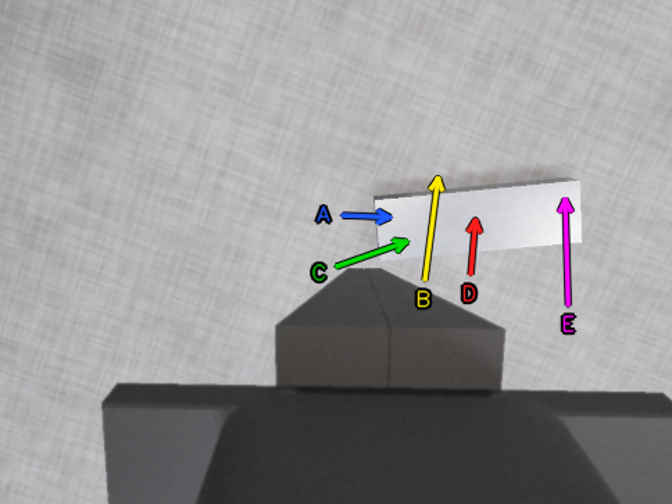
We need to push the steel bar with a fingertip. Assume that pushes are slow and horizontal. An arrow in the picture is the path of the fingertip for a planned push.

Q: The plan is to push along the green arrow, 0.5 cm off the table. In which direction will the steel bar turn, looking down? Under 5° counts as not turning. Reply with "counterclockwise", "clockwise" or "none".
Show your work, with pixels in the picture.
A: The push goes from (336, 266) to (406, 241).
In the picture, it goes mostly right.
The center of mass is at (475, 218).
The push's line passes through the center of mass.
Pushing right, through the center of mass, slides it with almost no turn.
Answer: none
